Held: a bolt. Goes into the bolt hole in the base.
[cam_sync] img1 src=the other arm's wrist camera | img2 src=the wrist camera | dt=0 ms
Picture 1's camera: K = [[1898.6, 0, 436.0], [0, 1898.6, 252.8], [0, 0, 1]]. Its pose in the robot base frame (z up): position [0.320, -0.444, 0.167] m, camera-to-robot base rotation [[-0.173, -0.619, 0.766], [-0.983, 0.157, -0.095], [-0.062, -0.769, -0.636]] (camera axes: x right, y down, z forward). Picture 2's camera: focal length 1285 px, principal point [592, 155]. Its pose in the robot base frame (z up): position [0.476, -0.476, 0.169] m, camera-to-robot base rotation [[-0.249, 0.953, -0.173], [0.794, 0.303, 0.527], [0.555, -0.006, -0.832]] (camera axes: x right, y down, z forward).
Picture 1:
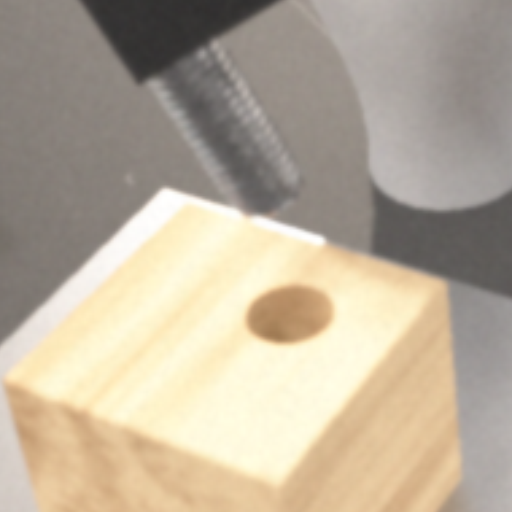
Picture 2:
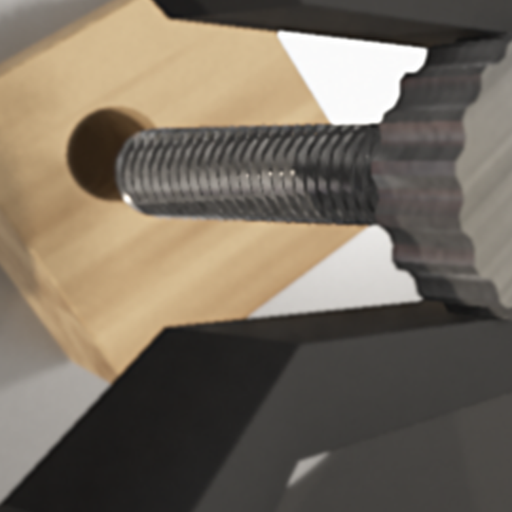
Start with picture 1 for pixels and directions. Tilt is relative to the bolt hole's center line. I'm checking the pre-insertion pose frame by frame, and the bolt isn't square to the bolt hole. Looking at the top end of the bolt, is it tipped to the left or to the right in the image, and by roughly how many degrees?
To the left, about 18°
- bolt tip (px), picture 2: [154, 172]
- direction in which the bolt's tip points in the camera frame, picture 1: [0.35, 0.62, 0.70]
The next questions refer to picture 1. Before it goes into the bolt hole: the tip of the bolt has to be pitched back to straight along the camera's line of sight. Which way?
Toward the lens
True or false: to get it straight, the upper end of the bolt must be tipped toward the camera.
False
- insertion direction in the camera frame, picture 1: [0.06, 0.77, 0.64]
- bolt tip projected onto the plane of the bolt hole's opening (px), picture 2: [113, 171]
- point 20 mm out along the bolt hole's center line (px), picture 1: [266, 155]
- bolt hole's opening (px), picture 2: [116, 154]
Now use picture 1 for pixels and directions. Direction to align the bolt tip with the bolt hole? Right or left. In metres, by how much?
0.000 m
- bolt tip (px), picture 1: [269, 190]
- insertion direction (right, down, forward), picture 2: [-0.56, 0.01, 0.83]
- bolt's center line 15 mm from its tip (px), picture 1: [201, 86]
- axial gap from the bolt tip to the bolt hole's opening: 0.015 m
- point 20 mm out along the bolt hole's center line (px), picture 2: [176, 152]
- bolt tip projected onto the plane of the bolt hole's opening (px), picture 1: [286, 303]
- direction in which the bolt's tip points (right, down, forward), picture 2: [-0.80, 0.00, 0.60]
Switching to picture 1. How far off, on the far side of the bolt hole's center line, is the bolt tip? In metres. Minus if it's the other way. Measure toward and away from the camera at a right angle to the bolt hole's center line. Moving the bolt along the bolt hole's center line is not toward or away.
0.002
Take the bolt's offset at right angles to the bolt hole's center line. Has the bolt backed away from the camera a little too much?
Yes
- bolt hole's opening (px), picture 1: [290, 314]
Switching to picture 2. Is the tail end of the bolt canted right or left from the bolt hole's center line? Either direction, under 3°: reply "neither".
right
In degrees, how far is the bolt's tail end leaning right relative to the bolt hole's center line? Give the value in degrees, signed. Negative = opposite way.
19
